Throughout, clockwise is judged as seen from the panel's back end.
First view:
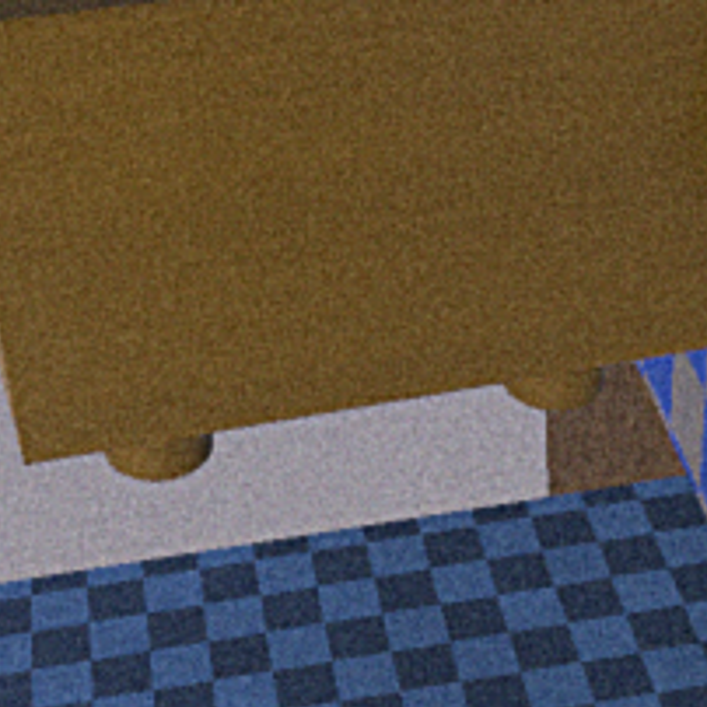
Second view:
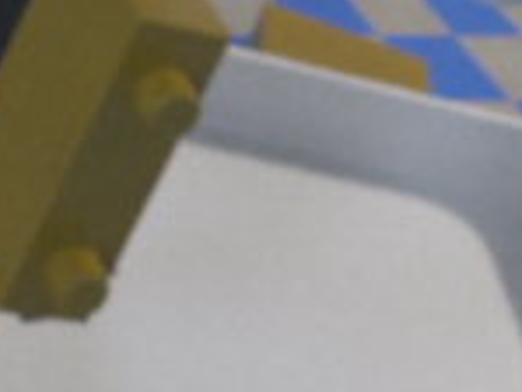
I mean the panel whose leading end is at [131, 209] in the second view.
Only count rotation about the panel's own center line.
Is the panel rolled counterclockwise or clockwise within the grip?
counterclockwise
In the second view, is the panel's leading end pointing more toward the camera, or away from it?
toward
